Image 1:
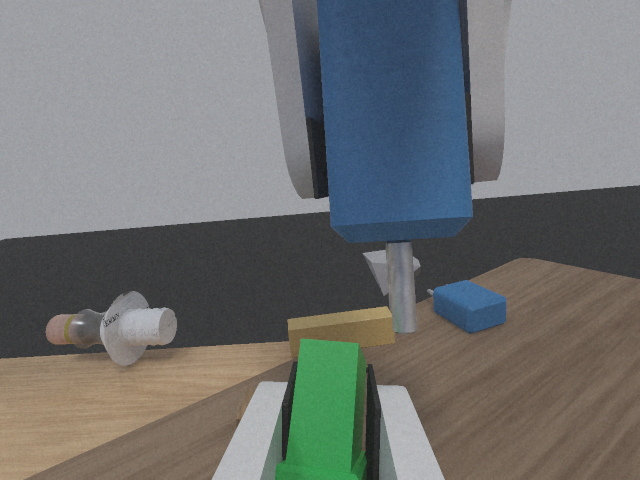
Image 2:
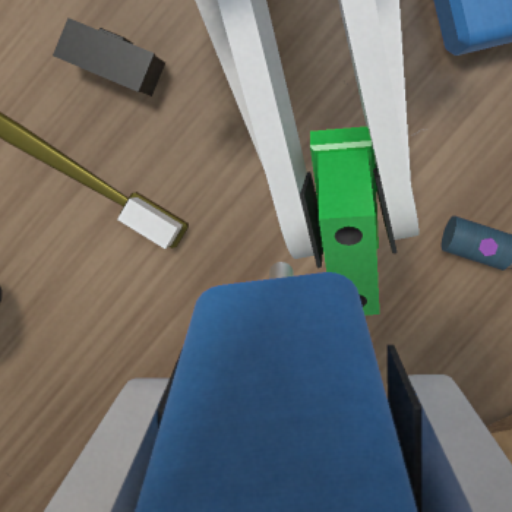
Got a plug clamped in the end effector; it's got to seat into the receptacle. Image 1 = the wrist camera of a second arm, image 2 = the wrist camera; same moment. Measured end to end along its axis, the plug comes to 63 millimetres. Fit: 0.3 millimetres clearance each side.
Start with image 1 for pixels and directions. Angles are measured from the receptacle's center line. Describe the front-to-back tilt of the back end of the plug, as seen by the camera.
Leaning toward the camera
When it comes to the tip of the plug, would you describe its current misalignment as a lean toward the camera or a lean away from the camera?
Away
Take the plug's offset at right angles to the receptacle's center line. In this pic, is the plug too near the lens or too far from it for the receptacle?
Too far
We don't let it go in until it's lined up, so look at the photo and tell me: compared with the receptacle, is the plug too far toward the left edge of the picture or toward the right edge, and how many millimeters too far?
Toward the right edge, 12.2 mm
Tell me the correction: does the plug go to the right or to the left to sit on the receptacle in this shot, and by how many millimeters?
To the left, 12.2 millimeters
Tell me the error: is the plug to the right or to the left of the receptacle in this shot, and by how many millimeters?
To the right, 12.2 millimeters
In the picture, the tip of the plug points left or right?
right
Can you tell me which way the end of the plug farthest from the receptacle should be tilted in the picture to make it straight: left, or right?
Right
